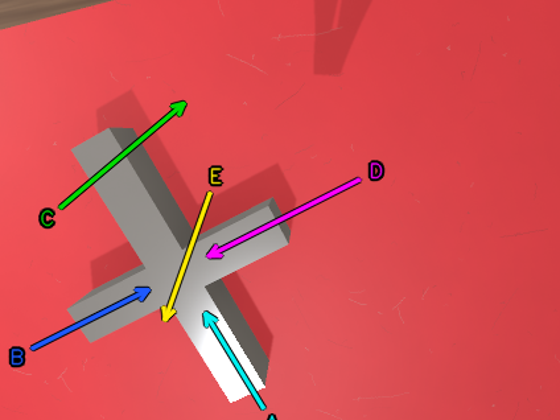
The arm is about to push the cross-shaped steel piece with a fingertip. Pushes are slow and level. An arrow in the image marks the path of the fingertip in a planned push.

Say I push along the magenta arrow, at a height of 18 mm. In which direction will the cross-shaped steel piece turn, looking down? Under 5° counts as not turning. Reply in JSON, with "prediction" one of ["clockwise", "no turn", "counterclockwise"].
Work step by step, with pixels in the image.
The push goes from (359, 179) to (209, 255).
In the image, it goes mostly left.
The center of mass is at (183, 268).
The push's line passes through the center of mass.
Pushing left, through the center of mass, slides it with almost no turn.
Answer: {"prediction": "no turn"}
